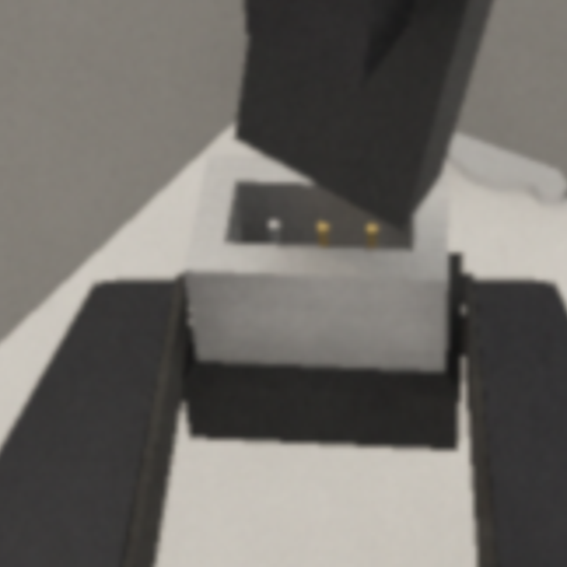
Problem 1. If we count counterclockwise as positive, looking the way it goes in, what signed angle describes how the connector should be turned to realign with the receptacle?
25°

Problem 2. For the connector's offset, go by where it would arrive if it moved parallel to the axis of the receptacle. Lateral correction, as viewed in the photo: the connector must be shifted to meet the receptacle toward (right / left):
Left

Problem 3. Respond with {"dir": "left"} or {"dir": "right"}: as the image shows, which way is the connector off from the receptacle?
{"dir": "right"}

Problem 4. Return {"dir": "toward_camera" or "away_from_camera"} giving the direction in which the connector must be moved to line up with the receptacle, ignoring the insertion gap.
{"dir": "away_from_camera"}

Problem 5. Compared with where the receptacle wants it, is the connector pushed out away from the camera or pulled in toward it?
Pulled in

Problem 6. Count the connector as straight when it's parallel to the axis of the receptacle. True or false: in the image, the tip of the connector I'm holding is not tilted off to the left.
False

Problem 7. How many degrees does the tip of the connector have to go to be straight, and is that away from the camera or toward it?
3°, toward the camera

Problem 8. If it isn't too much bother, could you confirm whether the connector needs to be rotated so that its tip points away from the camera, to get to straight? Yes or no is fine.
No

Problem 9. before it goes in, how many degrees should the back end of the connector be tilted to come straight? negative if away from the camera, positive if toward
-3°
